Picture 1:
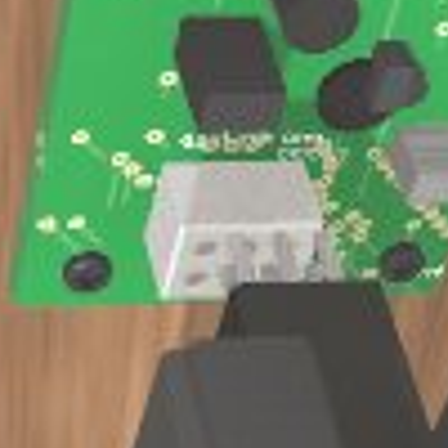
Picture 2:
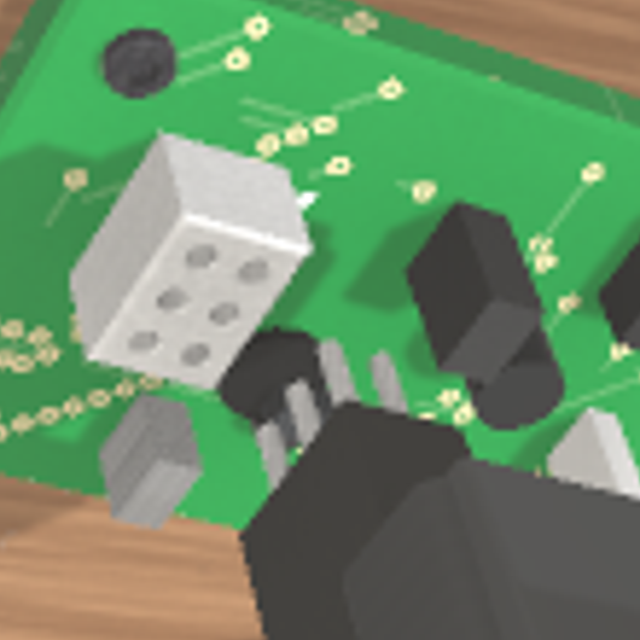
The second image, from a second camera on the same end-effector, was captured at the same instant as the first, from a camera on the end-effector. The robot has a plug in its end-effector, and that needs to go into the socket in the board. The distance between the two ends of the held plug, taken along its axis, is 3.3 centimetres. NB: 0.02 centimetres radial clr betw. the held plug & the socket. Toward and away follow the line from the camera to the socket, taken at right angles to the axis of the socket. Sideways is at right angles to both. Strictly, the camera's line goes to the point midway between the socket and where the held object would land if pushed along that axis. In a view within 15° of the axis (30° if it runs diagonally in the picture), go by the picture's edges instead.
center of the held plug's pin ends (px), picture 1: (273, 253)
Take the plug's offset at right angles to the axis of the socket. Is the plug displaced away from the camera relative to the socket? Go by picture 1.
No
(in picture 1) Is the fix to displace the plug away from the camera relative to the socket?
Yes
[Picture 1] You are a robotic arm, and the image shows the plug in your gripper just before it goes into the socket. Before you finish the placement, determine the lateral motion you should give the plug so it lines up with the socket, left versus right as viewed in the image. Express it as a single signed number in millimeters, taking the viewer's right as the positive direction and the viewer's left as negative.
-2.6 mm
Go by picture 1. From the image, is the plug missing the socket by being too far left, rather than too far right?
No
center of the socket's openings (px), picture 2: (199, 309)
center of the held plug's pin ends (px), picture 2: (323, 396)
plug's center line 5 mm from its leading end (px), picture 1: (288, 301)
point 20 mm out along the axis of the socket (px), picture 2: (267, 575)
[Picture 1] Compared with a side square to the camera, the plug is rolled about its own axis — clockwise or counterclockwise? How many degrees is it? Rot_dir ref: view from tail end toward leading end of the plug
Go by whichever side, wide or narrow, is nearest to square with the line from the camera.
clockwise, 25 degrees
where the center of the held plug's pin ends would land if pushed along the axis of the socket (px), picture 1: (257, 203)
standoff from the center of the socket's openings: 5.3 mm
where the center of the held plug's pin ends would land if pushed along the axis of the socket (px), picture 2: (304, 332)
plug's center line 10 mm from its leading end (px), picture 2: (363, 528)
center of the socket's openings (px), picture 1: (242, 264)
